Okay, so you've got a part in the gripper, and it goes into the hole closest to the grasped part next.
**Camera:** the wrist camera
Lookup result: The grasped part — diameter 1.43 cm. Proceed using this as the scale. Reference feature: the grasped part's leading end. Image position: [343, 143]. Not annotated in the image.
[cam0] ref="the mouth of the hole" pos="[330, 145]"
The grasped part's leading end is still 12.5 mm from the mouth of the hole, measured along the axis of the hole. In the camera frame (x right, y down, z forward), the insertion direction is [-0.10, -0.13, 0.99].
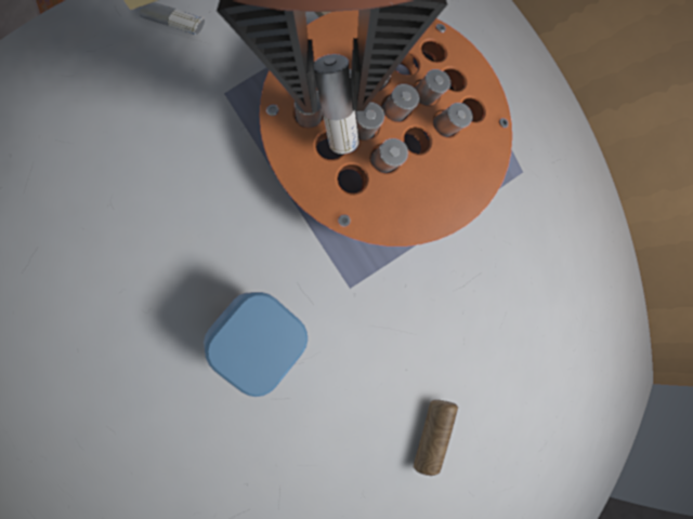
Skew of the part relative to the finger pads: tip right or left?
Right
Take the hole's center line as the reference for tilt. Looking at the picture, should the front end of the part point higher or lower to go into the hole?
higher
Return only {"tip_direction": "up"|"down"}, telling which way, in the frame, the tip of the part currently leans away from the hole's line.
{"tip_direction": "down"}
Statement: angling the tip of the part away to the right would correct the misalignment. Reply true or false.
false
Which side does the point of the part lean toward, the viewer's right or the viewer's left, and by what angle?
The viewer's right, 11°
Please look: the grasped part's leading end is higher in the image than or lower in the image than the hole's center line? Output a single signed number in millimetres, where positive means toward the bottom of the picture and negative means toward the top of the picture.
1.7
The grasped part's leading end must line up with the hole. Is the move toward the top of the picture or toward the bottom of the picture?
Up
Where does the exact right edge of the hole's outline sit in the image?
[345, 145]
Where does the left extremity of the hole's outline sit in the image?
[315, 145]
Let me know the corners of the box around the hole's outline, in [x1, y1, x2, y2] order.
[315, 130, 345, 159]
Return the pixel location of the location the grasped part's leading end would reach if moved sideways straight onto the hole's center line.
[331, 139]
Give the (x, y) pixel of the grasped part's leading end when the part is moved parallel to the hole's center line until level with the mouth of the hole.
[341, 148]
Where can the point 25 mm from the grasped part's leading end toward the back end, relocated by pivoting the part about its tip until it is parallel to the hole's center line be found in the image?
[349, 130]
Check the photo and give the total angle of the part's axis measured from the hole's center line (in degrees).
31 degrees
